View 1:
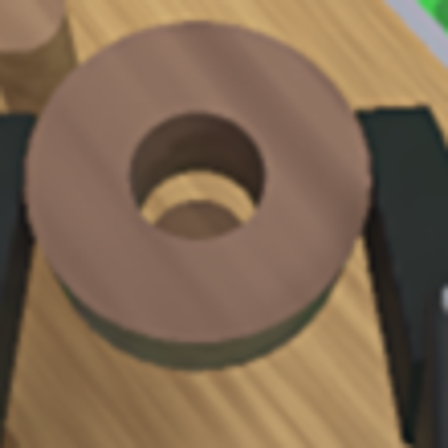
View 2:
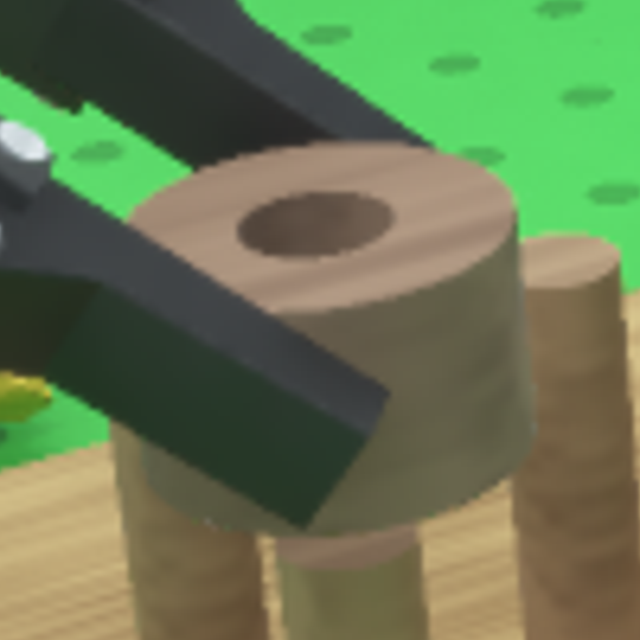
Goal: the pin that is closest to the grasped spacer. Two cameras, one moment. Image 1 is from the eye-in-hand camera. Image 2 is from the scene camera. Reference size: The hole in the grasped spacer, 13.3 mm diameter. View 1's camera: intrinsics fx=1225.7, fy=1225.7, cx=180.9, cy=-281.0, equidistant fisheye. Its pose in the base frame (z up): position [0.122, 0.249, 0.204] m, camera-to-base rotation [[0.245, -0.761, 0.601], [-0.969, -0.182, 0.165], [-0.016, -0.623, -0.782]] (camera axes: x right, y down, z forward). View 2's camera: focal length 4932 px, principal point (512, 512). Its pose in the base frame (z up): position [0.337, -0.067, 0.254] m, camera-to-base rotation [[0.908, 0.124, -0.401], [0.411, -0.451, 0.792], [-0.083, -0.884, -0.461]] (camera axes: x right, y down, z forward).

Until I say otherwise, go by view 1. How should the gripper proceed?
It's lined up and straight, so guide it straight on.
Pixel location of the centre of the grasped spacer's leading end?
(198, 228)
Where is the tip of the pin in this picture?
(198, 248)
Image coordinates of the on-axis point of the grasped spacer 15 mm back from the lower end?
(197, 191)
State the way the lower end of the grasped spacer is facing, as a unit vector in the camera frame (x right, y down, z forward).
[0.02, 0.62, 0.78]
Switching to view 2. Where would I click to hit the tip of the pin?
(346, 535)
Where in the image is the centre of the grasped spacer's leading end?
(339, 446)
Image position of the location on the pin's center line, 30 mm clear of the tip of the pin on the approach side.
(310, 214)
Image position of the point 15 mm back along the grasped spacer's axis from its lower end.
(322, 285)
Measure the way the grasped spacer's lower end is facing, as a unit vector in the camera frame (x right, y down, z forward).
[0.08, 0.88, 0.46]
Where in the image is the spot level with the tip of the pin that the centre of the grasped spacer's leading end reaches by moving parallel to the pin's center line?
(349, 536)
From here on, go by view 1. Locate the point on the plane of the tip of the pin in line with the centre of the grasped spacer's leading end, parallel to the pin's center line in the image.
(198, 246)
